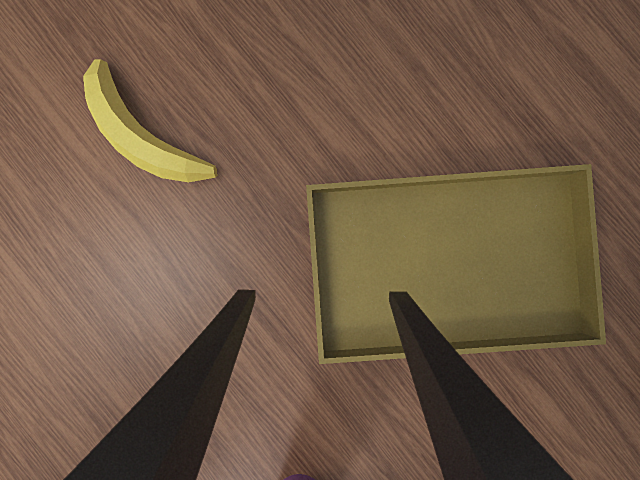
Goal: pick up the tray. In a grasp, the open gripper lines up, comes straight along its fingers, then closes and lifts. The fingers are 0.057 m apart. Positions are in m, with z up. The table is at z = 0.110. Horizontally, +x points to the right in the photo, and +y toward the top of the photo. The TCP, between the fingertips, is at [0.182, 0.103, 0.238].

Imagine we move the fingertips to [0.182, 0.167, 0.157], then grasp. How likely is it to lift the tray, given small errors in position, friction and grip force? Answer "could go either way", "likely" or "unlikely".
unlikely

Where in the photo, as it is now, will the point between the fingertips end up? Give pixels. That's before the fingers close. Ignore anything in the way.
[322, 181]

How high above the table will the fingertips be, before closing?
0.047 m

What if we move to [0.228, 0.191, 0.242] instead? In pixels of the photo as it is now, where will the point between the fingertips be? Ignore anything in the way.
[434, 84]

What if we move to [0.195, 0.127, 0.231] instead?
[350, 238]

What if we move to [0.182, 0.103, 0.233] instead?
[322, 292]

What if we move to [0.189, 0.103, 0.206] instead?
[335, 284]

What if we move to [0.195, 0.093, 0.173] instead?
[343, 292]

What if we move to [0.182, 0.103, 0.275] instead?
[322, 312]

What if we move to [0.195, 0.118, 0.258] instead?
[359, 262]

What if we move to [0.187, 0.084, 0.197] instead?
[332, 317]
